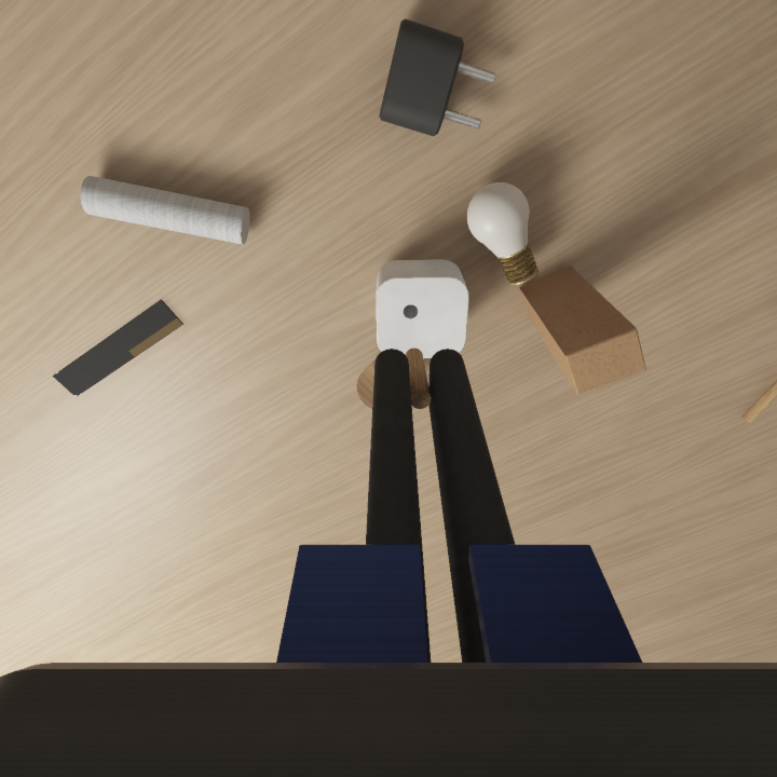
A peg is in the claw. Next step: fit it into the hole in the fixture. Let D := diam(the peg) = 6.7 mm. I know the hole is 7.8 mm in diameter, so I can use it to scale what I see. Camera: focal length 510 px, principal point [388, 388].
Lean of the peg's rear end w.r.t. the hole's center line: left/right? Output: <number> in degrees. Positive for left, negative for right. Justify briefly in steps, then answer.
Tip at [413, 356]
30 mm back along its center line: [418, 389]
If it were straight, that would be at [417, 397]
The difference has a component of 1.6 px right
At about 3.12 px/mm, that's 1.6 / 3.12 = 0.5 mm
Its rear end leans asin(0.5 / 30) = 1° that way, so its tip points left
So: -1
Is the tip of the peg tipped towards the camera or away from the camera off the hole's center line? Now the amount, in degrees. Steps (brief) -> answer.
If it were straight, the peg would be seen about 27° from end-on
It's seen about 21° from end-on
Its rear end leans 27 - 21 = 6° towards the camera, so its tip points away from the camera
So: away, 6°
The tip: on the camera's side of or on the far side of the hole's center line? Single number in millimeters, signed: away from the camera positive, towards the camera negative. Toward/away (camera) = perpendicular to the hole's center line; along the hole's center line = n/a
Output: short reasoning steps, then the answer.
Tip at [413, 356], hole at [410, 311]
Gap along the axis ≈ 77.6 mm
Pushed straight in, it lands at [407, 287]
Its miss has a component of 24.2 px towards the camera
Scale that way ≈ 1.86 px/mm
Offset = 24.2 / 1.86 = 13.0 mm
So: -13.0
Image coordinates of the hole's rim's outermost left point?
[403, 312]
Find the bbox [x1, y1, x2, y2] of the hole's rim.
[403, 304, 417, 318]
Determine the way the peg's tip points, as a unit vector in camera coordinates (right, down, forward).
[-0.01, -0.41, 0.91]
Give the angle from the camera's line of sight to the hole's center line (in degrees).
22°
